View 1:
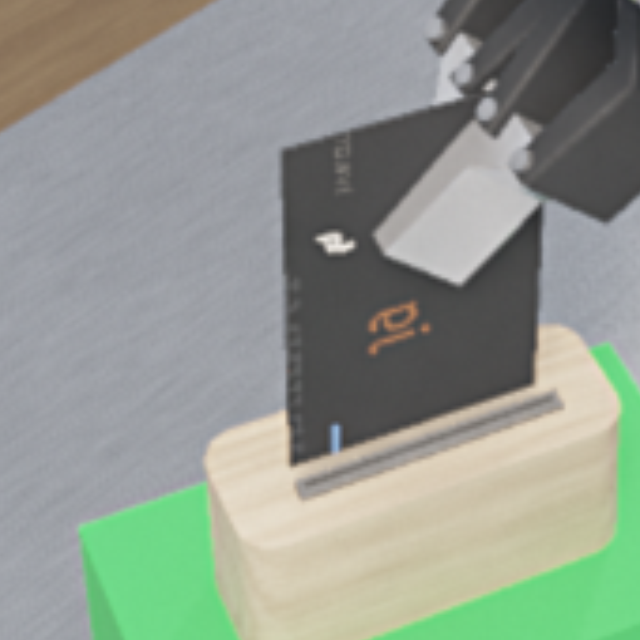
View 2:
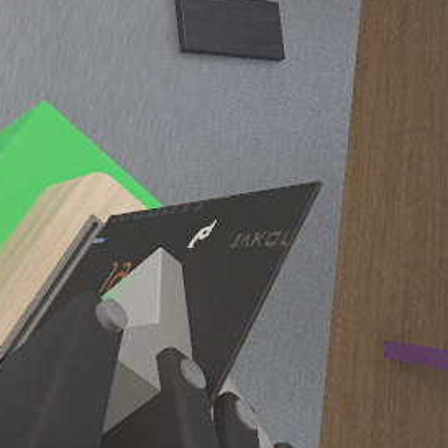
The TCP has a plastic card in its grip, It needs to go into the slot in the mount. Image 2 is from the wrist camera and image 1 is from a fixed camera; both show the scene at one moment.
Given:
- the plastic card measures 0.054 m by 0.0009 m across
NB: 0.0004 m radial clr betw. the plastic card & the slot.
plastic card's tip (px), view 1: [414, 425]
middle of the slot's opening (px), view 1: [431, 440]
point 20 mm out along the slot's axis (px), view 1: [429, 370]
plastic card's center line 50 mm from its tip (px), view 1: [416, 249]
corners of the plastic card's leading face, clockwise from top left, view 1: [294, 464], [528, 385], [529, 388], [296, 467]
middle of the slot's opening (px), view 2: [46, 296]
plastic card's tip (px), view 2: [61, 290]
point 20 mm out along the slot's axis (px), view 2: [73, 302]
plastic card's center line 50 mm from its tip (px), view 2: [141, 302]
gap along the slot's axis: 0.0050 m
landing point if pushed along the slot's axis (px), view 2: [55, 289]
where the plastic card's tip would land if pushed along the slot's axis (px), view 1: [414, 442]
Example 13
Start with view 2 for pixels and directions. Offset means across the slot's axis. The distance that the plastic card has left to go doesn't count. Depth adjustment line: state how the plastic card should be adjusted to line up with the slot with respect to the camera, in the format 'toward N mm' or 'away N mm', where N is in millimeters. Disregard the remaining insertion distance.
toward 2.2 mm
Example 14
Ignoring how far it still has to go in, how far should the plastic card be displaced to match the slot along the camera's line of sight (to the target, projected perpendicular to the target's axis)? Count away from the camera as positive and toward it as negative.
-2.2 mm
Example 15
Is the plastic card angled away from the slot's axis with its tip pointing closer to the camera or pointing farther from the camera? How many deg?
farther, 2°
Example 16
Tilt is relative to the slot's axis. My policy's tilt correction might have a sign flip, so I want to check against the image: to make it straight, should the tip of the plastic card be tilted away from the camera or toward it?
The tip should be tilted toward the camera.
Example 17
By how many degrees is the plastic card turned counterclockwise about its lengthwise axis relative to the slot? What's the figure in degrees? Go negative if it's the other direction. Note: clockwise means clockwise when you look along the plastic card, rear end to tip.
0
